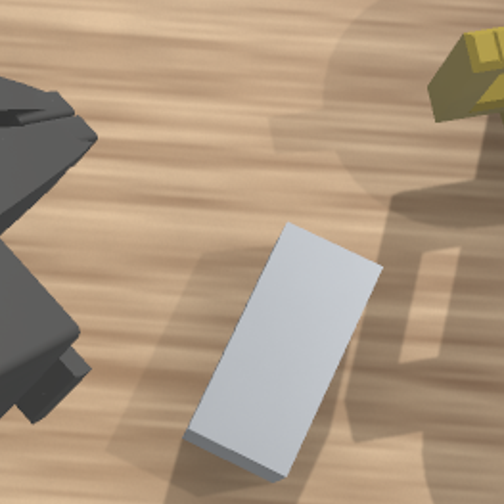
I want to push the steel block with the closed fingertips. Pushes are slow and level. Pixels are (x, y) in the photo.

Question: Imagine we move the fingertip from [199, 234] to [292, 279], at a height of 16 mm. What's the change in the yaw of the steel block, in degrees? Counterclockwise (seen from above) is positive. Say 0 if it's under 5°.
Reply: -22
